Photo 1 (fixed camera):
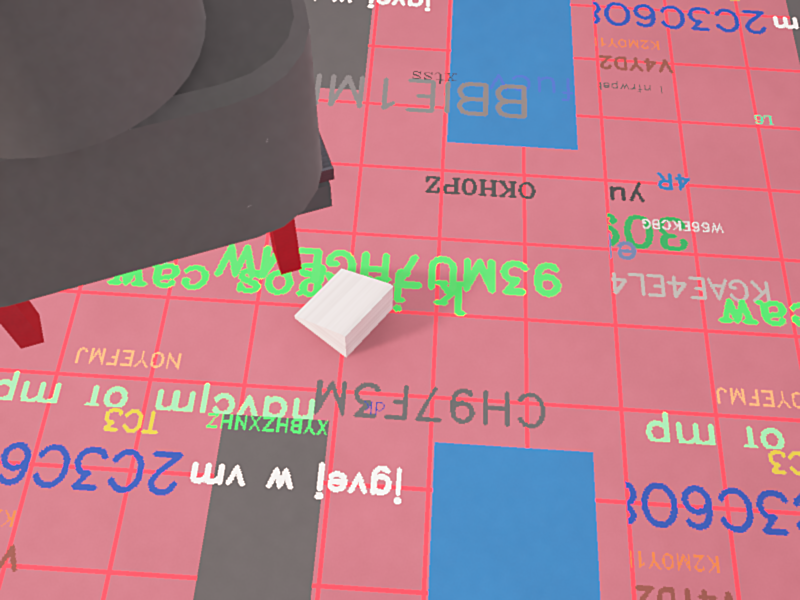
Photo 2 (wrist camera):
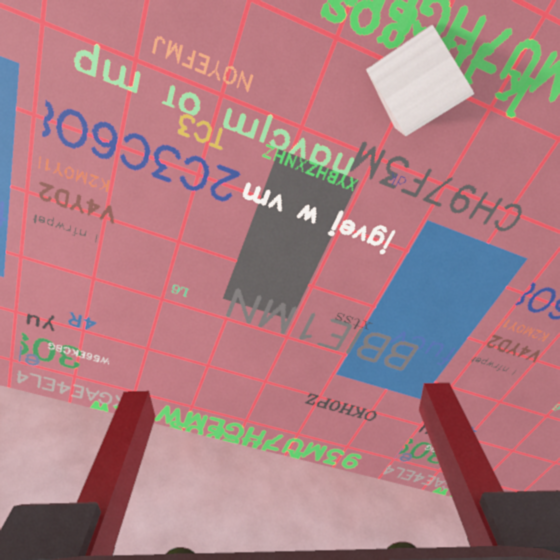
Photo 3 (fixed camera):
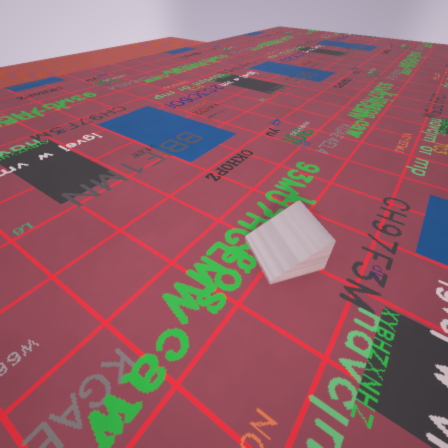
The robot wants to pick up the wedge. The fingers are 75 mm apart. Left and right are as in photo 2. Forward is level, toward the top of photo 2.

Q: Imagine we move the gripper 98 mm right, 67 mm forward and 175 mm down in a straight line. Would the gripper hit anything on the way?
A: Yes
